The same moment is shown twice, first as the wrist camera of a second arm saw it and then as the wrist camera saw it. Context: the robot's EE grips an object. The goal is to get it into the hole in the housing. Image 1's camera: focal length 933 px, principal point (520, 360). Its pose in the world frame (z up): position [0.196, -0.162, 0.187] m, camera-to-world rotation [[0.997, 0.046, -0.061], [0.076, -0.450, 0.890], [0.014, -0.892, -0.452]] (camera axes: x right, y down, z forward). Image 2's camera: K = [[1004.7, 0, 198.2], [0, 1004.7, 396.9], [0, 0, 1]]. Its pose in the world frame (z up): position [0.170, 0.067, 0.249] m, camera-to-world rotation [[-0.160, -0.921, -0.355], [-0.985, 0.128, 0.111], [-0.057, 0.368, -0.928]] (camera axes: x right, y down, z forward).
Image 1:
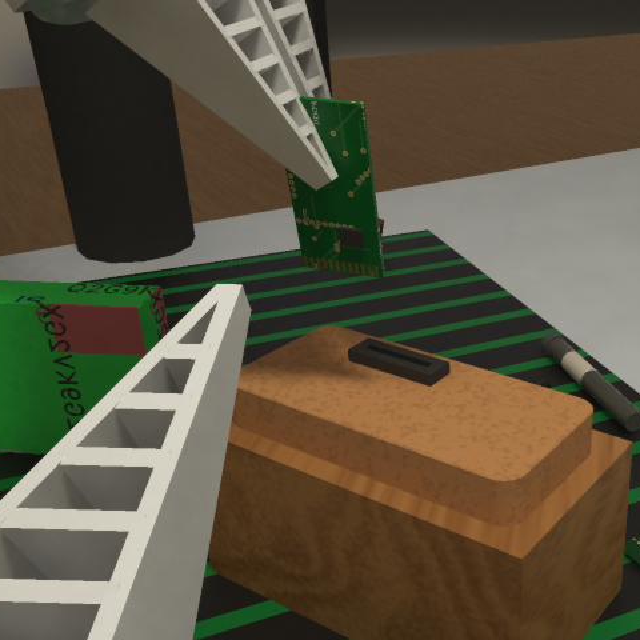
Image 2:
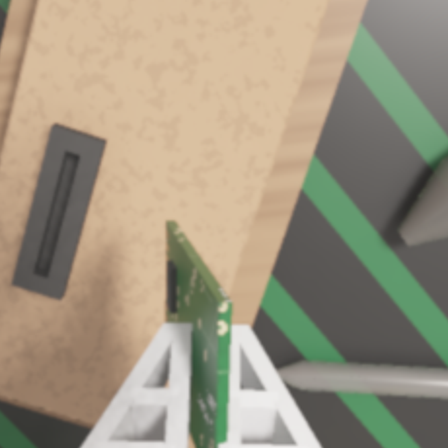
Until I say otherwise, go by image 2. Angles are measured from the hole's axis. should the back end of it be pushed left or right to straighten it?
left
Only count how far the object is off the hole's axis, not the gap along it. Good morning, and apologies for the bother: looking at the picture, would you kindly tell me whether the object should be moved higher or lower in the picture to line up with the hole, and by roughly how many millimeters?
Higher, by 4.9 mm
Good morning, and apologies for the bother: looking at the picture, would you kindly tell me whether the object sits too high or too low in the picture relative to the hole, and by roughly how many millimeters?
Too low, by 4.9 mm
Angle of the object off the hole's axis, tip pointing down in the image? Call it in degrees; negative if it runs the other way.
1
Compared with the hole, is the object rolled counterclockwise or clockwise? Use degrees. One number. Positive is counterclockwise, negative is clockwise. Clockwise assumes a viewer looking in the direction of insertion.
16
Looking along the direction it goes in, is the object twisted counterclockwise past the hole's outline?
Yes.
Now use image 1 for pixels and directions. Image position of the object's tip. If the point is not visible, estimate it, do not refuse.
(344, 271)
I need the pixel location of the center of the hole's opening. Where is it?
(398, 355)
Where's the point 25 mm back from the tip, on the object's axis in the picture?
(332, 195)
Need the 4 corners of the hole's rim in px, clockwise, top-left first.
(364, 347), (370, 344), (433, 363), (427, 367)
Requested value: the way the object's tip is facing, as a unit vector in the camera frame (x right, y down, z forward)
[0.01, 0.78, 0.62]
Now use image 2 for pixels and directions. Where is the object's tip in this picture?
(169, 294)
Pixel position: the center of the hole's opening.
(56, 216)
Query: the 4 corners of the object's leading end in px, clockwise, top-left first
(165, 220), (175, 220), (173, 365), (164, 365)
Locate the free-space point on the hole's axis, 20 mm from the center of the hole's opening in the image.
(35, 237)
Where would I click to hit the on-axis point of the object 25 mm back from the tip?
(190, 337)
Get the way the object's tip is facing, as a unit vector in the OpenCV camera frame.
[-0.15, -0.34, 0.93]
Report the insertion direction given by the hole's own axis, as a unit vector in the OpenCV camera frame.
[0.06, -0.37, 0.93]
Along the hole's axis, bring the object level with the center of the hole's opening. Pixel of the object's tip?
(185, 241)
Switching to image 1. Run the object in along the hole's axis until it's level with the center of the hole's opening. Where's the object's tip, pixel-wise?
(353, 390)
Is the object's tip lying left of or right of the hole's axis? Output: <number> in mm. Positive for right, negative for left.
-14.9
